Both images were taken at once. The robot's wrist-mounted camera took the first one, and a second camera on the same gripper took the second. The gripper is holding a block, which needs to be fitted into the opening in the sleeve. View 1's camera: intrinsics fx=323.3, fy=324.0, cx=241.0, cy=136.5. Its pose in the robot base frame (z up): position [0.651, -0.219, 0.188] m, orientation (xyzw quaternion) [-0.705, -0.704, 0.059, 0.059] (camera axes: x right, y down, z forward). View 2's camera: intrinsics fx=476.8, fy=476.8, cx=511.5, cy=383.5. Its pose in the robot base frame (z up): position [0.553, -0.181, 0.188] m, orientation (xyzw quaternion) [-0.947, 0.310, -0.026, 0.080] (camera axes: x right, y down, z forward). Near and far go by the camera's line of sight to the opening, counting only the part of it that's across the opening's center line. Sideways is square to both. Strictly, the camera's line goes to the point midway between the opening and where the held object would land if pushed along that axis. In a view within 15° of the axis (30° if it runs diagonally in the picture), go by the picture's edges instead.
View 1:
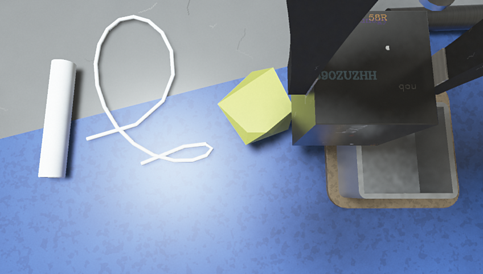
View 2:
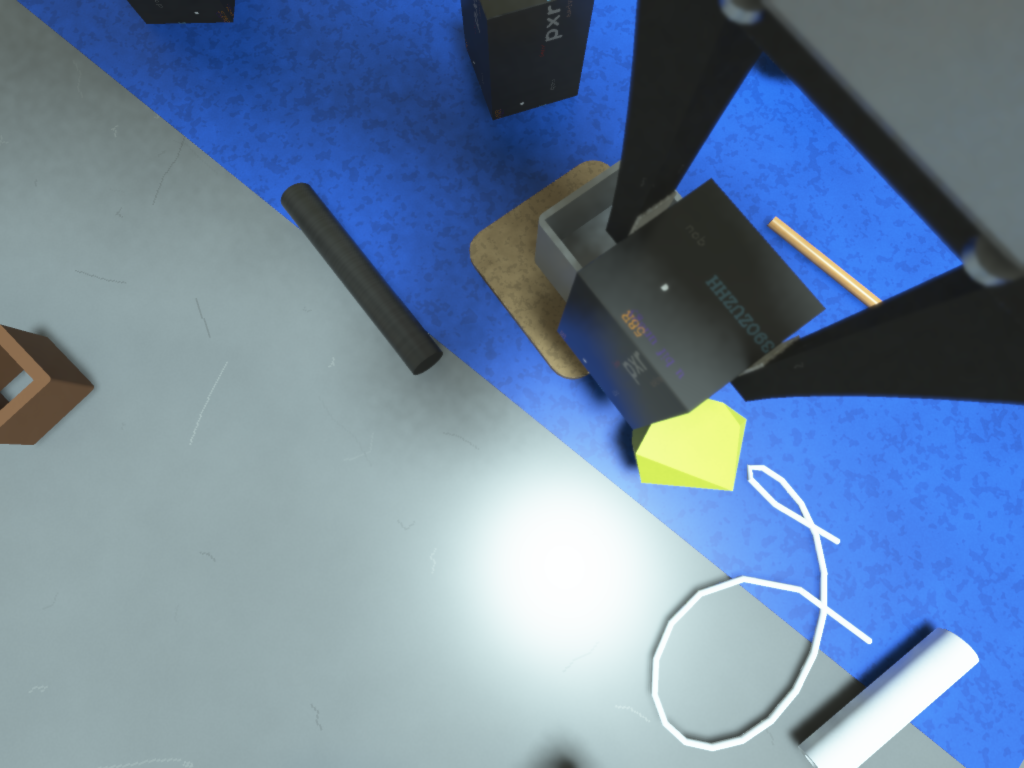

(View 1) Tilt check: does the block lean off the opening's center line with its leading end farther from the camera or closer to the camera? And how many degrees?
0 deg
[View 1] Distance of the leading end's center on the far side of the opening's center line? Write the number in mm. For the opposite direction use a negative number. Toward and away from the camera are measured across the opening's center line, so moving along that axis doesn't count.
-20.4
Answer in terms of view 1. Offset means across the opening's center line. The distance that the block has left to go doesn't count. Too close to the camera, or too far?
Too close.
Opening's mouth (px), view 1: x=404, y=149
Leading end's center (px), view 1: x=332, y=104
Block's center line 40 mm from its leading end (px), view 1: x=363, y=75
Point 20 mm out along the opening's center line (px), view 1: x=428, y=142
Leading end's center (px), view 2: x=642, y=344
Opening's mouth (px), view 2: x=628, y=232
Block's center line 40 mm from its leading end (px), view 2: x=687, y=303
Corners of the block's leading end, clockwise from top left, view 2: x=556, y=331, x=651, y=263, x=728, y=357, x=632, y=429
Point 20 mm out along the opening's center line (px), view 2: x=644, y=200
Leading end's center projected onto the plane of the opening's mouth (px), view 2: x=641, y=345
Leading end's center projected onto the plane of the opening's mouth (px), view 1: x=331, y=105
